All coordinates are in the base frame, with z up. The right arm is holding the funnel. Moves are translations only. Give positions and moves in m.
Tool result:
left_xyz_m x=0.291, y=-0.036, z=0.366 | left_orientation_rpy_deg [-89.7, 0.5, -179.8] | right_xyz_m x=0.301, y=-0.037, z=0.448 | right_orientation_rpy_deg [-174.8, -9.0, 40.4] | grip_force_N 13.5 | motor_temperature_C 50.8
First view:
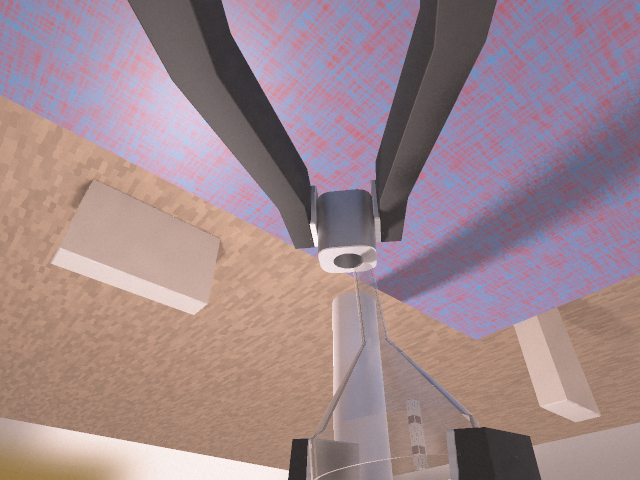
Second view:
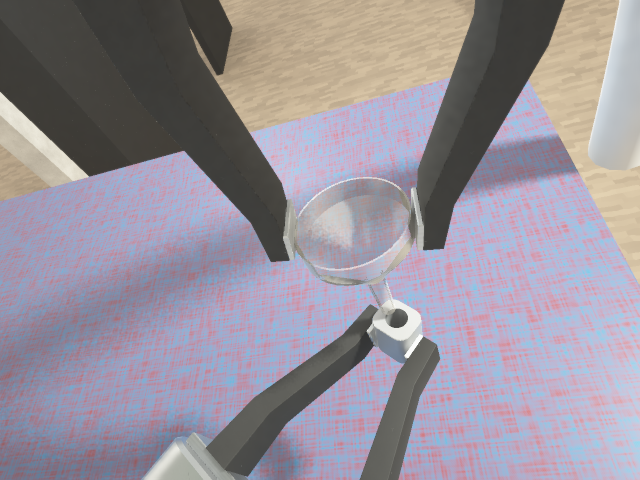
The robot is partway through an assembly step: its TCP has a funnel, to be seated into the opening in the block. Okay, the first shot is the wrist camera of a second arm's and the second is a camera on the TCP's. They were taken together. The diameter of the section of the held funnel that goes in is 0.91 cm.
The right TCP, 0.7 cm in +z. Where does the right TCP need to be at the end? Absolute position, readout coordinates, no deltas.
x=0.301, y=-0.037, z=0.455
